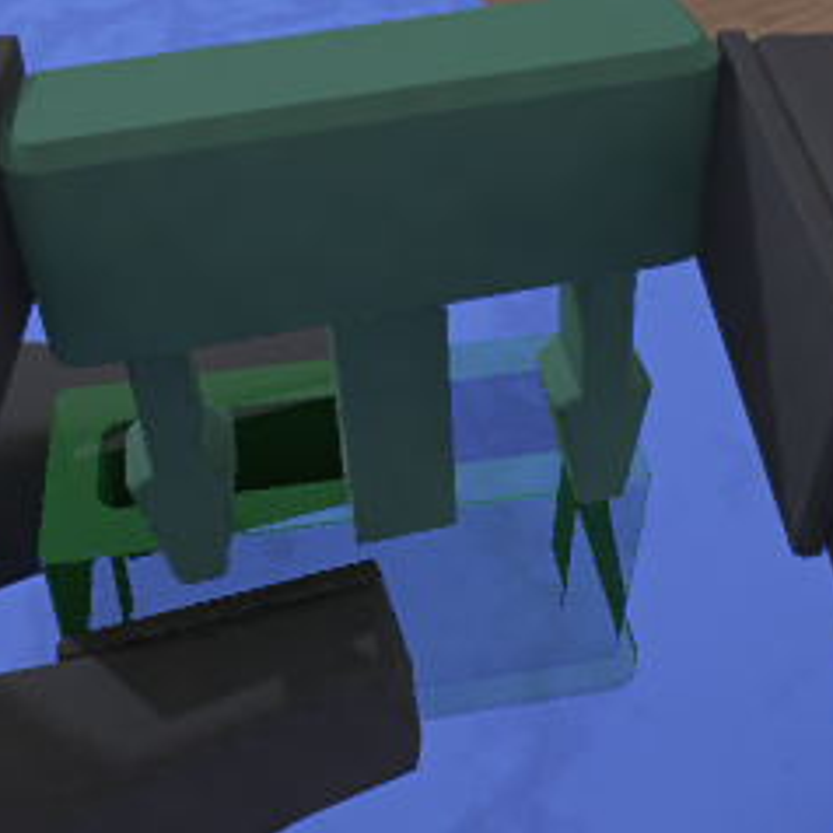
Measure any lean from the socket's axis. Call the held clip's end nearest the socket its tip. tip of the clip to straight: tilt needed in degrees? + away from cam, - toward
+3°

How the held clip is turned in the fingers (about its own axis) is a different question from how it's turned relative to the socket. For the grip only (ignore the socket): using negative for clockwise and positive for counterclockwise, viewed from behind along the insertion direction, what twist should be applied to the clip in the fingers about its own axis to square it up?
-9°

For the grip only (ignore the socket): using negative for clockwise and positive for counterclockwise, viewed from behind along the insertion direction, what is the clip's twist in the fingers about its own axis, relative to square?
9°

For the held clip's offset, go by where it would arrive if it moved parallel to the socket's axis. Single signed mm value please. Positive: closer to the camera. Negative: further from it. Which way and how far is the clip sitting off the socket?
6

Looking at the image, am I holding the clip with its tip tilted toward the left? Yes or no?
No

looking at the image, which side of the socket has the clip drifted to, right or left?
right

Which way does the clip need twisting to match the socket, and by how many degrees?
Clockwise, 2°

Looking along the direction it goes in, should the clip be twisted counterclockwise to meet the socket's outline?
No.

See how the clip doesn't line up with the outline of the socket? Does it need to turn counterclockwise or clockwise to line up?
clockwise
